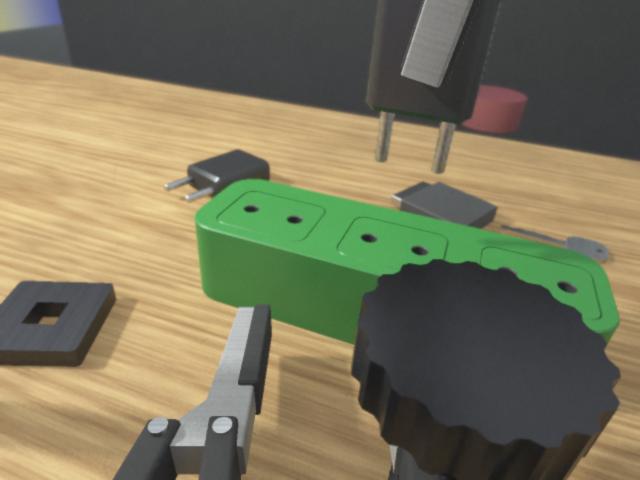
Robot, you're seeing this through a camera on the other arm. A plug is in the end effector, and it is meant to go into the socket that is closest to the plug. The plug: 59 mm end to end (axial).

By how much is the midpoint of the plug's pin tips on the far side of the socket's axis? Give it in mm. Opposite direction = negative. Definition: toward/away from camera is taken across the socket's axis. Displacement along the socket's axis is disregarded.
+0.6
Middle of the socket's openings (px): (394, 244)
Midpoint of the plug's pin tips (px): (408, 166)
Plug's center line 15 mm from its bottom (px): (416, 121)
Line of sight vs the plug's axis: 67.7°
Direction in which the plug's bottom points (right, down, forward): [-0.06, 0.84, 0.54]
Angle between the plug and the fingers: 10.1°
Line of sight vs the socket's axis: 57.7°
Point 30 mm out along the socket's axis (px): (407, 168)
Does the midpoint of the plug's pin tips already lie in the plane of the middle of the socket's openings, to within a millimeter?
No
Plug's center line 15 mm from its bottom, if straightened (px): (416, 121)
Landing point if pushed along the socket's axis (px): (394, 243)
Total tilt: 0.1°
